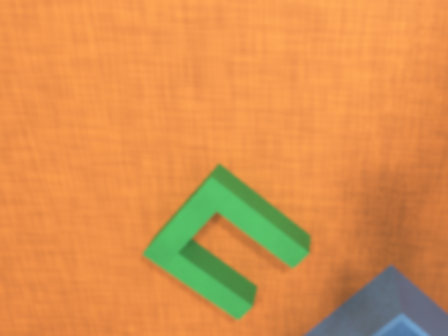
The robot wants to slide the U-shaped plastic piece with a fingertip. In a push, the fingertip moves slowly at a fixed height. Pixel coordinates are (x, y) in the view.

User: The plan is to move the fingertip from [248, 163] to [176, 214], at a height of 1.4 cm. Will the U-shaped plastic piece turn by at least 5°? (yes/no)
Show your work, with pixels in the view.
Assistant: In the view, it goes mostly left.
The center of mass is at [221, 238].
The push's line passes above the center of mass.
Pushing left, above the center of mass, turns it counterclockwise.
Answer: yes
